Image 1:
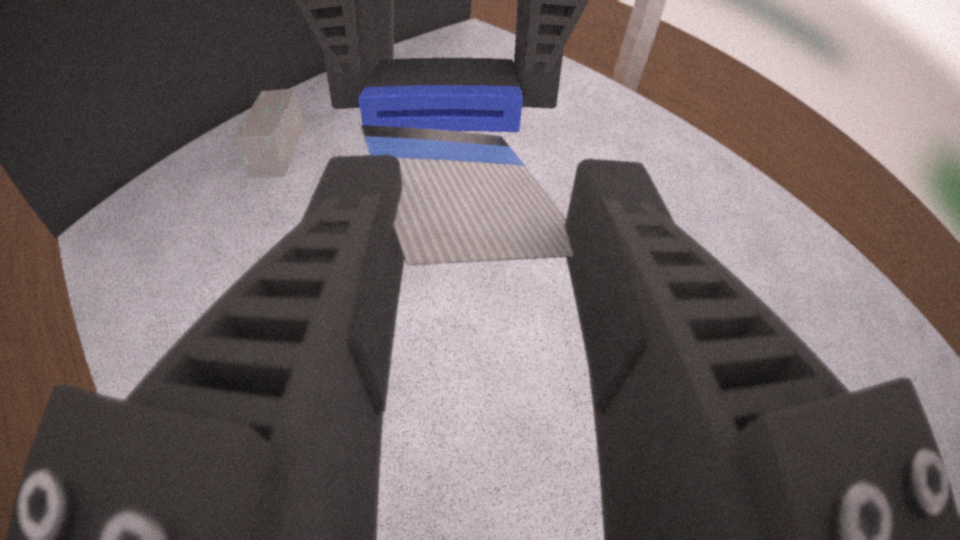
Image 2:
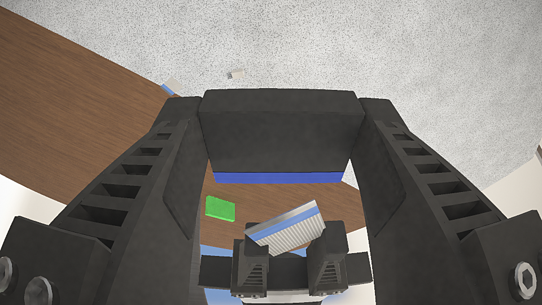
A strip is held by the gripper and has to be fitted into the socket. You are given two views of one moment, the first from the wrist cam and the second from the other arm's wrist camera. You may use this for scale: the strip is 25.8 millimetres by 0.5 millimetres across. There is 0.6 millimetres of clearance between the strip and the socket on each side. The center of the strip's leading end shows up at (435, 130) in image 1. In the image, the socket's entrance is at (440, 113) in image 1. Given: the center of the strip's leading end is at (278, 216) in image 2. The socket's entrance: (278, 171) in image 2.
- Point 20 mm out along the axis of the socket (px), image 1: (433, 165)
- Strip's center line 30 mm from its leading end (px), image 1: (507, 251)
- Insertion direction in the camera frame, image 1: [-0.01, -0.73, 0.68]
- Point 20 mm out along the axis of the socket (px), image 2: (276, 206)
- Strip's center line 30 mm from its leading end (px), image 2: (299, 244)
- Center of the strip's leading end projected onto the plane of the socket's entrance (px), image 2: (280, 186)
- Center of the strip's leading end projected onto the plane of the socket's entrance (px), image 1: (441, 91)
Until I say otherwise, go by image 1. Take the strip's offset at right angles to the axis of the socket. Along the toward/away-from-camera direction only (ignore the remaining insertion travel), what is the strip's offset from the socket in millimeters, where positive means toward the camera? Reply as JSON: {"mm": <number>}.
{"mm": 5.2}
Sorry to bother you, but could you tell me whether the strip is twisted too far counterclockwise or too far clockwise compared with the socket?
Clockwise
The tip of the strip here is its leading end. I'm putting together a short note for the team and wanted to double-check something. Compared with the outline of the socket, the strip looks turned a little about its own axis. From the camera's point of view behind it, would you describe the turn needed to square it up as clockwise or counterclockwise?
Counterclockwise
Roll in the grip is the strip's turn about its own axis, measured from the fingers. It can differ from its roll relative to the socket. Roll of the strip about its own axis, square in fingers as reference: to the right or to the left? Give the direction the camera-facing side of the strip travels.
Right
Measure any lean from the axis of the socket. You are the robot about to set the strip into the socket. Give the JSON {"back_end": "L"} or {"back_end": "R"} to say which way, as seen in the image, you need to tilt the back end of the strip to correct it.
{"back_end": "L"}
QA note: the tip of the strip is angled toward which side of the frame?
Left
